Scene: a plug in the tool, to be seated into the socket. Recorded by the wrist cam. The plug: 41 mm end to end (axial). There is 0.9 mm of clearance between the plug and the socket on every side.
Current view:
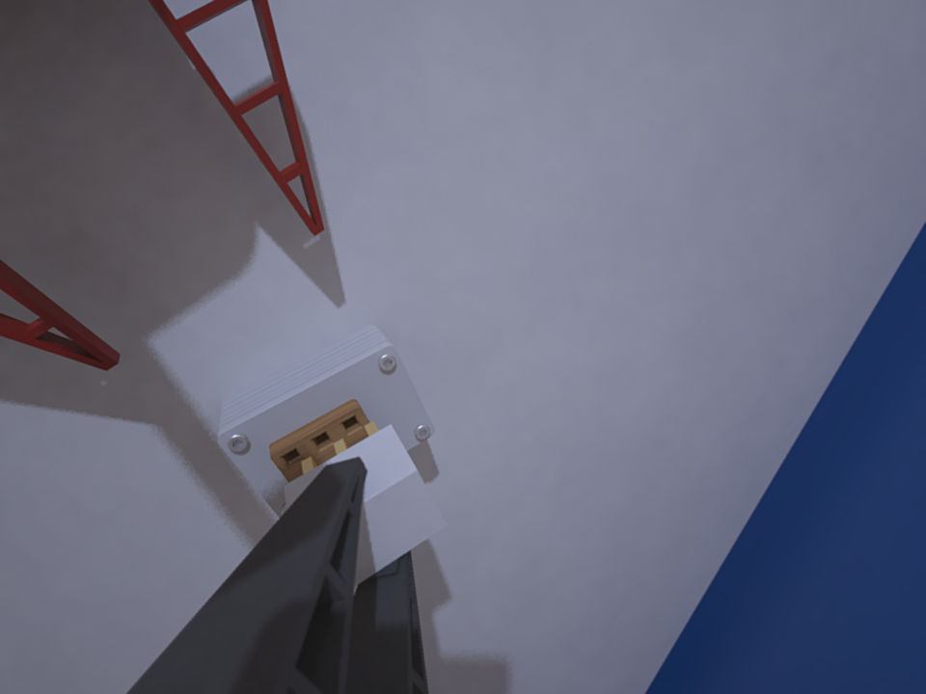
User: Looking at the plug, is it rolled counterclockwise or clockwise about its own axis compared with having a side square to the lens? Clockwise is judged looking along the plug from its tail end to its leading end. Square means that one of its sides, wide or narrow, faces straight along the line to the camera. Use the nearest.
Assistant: Counterclockwise
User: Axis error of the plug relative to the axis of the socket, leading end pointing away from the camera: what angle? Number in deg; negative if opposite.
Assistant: 0
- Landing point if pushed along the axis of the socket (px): (341, 439)
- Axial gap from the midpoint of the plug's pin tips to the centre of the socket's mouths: 0.012 m
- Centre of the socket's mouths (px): (330, 453)
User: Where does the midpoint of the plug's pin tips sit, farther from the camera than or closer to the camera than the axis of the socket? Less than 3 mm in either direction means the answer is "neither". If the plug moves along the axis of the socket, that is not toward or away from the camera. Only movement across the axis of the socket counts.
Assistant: Closer
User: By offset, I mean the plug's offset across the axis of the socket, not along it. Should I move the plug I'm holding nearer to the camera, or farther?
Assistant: I should move it farther.
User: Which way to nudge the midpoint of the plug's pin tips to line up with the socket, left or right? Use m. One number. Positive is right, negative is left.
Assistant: -0.006
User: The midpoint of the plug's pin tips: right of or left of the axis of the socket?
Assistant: Right
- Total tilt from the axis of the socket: 0°
